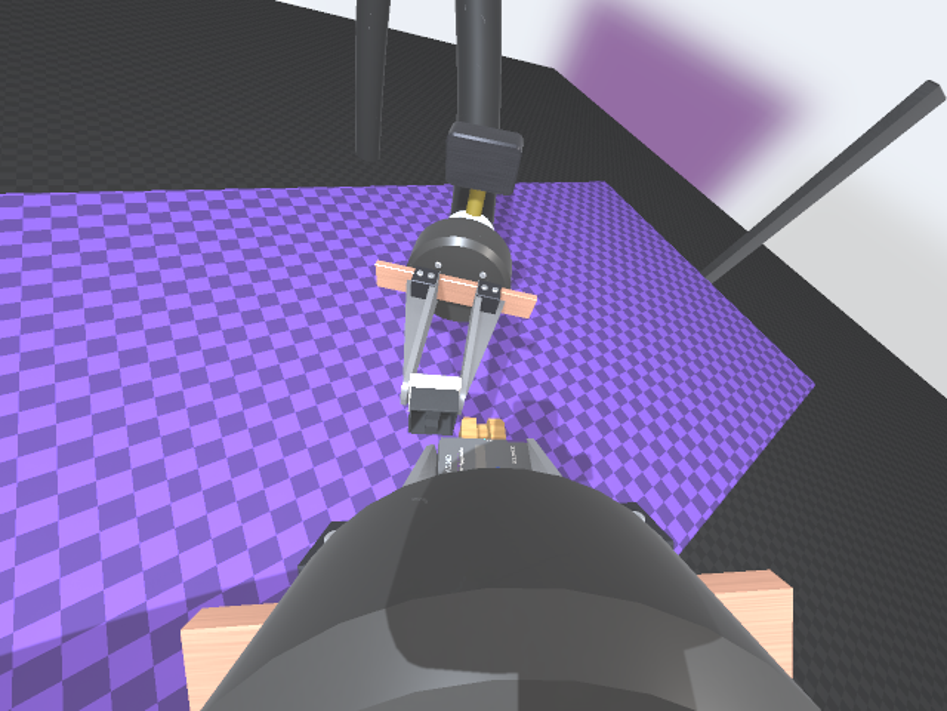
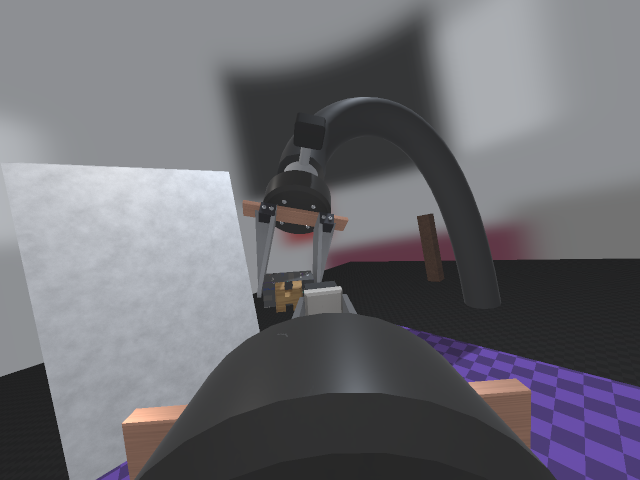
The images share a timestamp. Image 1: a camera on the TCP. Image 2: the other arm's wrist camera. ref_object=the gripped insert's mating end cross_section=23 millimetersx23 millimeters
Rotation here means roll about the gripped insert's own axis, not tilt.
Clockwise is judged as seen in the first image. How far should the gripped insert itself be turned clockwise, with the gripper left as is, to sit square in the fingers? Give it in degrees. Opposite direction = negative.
-11.2
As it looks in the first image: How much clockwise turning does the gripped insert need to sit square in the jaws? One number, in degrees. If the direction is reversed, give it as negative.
-11.2
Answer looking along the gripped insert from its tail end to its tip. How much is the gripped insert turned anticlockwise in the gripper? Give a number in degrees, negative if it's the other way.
-11.2
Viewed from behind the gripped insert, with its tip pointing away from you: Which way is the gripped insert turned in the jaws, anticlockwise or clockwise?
Clockwise
